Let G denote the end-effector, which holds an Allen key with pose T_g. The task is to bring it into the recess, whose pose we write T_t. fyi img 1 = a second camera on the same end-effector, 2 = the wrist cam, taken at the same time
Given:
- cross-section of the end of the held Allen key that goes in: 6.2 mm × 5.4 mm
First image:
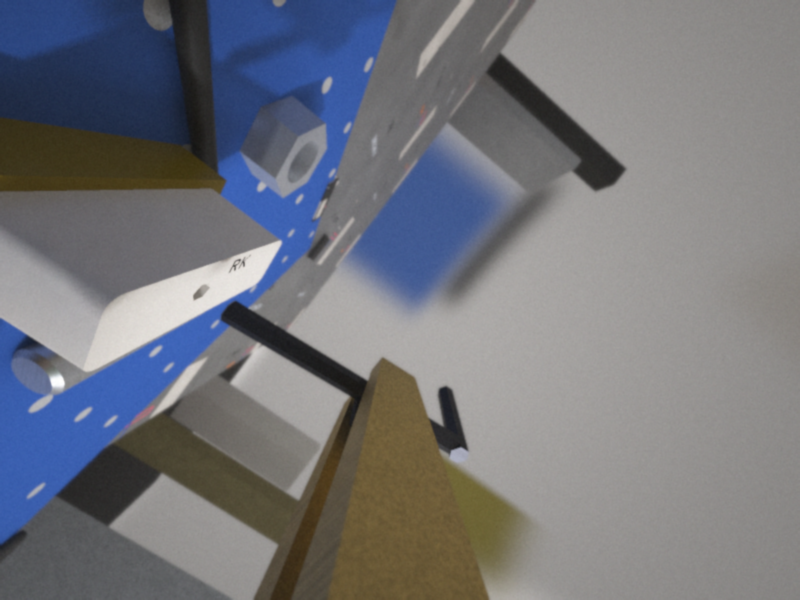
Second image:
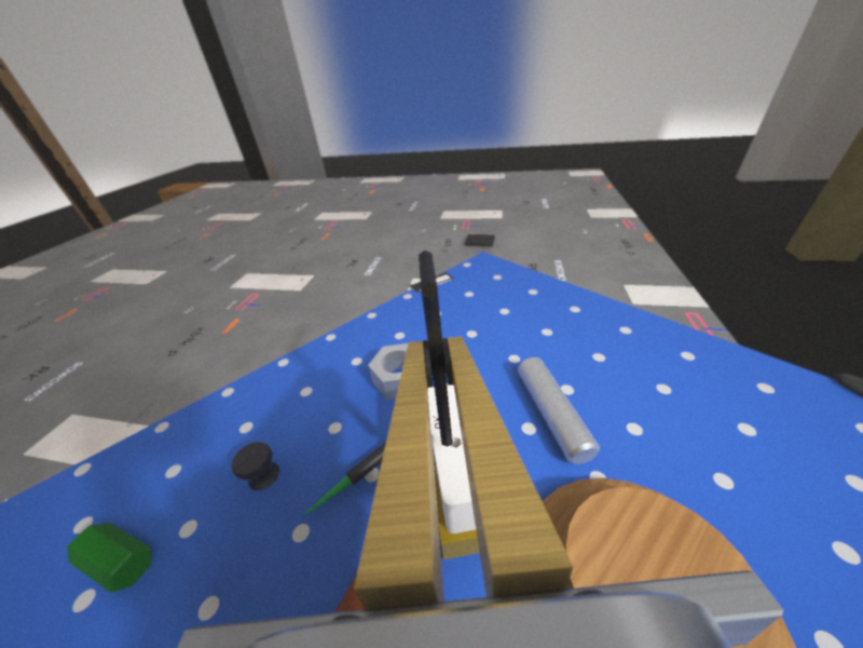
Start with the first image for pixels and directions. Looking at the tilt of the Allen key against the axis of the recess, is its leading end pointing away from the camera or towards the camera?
towards
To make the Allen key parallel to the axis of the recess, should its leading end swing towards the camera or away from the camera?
away
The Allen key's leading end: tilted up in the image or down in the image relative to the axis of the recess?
down
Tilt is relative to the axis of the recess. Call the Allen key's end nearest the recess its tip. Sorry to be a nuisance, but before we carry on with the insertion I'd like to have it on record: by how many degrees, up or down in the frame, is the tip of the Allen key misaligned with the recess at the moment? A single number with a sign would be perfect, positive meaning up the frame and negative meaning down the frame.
-4°
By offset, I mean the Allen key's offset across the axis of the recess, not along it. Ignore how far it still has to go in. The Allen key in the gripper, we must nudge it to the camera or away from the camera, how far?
Away from the camera, 7 mm.
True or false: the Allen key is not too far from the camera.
True
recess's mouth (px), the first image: (201,291)
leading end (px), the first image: (226,309)
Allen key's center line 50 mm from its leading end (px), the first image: (384,403)
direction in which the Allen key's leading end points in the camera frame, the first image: [-0.81, -0.55, -0.20]
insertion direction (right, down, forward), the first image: [-0.79, -0.60, -0.11]
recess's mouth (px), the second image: (455,442)
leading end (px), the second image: (447,442)
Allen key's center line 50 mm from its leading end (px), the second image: (436,354)
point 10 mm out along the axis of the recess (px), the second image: (454,430)
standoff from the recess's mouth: 10 mm
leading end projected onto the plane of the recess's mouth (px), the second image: (448,454)
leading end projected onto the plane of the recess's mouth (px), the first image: (192,285)
